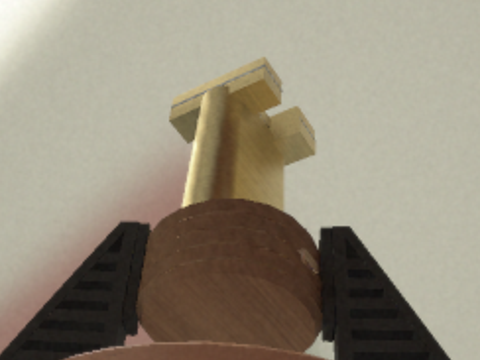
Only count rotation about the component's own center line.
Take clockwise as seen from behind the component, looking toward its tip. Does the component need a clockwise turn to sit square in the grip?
Yes
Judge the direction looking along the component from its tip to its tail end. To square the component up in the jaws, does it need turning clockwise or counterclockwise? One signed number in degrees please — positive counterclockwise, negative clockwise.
30
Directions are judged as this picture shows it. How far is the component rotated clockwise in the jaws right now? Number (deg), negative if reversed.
-30
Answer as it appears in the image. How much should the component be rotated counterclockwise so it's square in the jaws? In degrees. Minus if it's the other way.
-30
